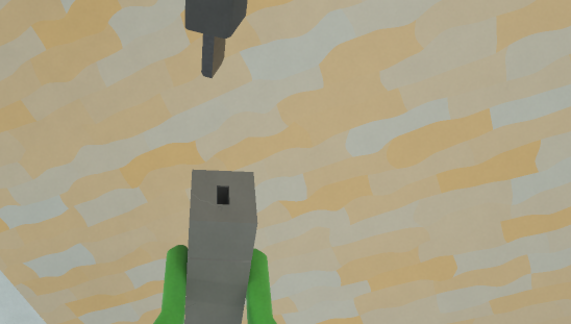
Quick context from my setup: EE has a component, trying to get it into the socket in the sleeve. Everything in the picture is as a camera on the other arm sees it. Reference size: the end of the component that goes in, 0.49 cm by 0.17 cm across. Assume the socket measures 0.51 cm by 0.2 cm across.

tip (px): (212, 70)
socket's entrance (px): (223, 194)
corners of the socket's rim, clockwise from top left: (217, 186), (228, 186), (228, 204), (217, 203)
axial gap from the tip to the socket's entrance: 24.1 mm
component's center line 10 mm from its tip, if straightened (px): (217, 3)

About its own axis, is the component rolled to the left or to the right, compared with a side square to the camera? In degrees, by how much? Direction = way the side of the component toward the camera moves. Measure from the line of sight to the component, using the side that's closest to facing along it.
left, 20°

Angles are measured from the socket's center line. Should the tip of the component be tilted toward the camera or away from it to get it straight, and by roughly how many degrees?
Toward the camera, 9°

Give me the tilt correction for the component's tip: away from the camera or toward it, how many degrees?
Toward the camera, 9°

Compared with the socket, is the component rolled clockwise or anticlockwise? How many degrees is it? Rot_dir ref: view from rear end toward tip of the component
clockwise, 22°

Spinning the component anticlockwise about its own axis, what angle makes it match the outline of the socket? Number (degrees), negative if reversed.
22
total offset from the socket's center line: 3.5 mm
